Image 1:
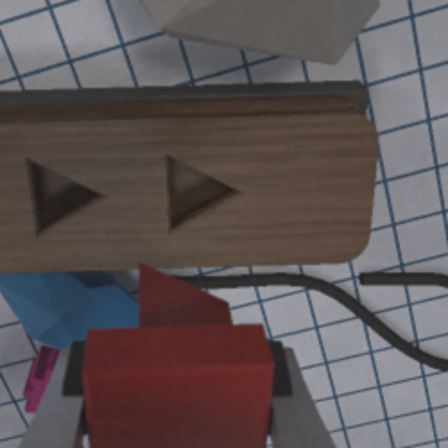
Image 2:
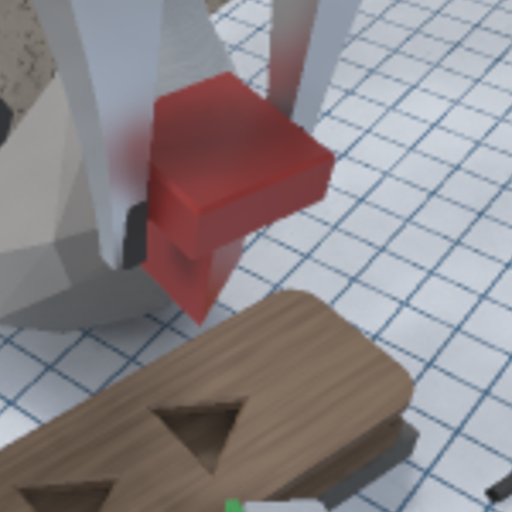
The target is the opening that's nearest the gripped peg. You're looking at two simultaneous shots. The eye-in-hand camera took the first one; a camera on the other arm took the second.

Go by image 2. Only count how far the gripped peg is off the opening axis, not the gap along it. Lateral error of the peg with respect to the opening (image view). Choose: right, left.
Left

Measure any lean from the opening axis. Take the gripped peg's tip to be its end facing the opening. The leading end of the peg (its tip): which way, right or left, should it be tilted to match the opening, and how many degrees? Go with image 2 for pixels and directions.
Right, 4°

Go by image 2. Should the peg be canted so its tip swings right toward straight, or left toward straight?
Right

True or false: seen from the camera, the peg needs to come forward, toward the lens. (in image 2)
False

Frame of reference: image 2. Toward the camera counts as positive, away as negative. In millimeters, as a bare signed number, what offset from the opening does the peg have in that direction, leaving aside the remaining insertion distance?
5
